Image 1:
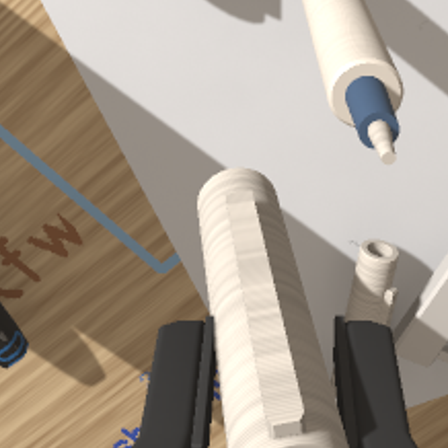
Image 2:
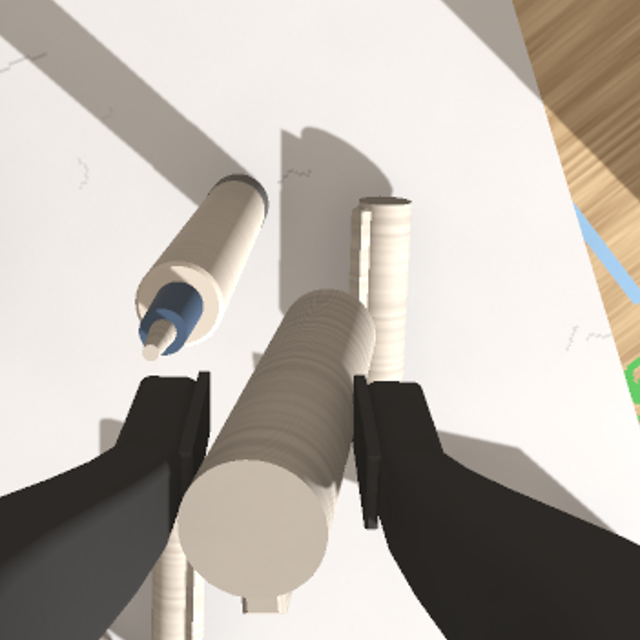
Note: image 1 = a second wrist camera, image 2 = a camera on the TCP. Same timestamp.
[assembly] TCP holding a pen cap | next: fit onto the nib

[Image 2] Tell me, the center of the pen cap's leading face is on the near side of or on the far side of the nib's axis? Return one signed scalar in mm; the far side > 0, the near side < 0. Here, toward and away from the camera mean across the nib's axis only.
-11.0
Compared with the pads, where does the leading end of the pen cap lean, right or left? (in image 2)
Right
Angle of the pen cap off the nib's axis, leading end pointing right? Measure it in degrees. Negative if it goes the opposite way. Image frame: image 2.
+5
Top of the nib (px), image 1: [388, 158]
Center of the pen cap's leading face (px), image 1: [237, 202]
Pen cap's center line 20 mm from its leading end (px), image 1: [253, 284]
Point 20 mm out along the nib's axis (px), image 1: [415, 232]
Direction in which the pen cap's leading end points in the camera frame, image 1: [-0.14, -0.41, 0.90]
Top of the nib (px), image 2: [150, 353]
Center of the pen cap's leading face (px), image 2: [328, 334]
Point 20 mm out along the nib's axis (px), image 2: [117, 409]
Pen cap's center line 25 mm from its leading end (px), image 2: [301, 405]
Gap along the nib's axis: 3.7 mm
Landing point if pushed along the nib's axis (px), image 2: [329, 325]
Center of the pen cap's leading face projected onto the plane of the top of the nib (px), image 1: [236, 189]
